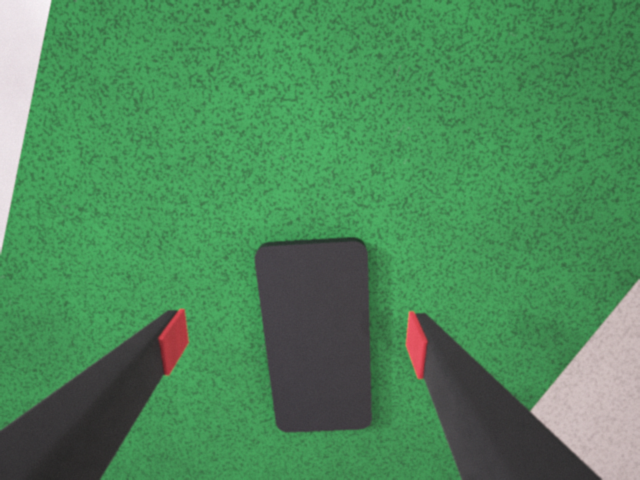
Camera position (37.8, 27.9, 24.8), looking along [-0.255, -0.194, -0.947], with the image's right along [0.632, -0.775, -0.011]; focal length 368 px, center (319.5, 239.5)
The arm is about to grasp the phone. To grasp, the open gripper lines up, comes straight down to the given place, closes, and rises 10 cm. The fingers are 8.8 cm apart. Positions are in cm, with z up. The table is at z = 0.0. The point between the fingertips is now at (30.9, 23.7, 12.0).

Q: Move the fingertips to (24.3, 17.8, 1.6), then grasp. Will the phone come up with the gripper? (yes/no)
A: no

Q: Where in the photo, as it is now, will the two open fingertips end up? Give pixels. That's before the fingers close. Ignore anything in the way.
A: (255, 353) and (373, 355)
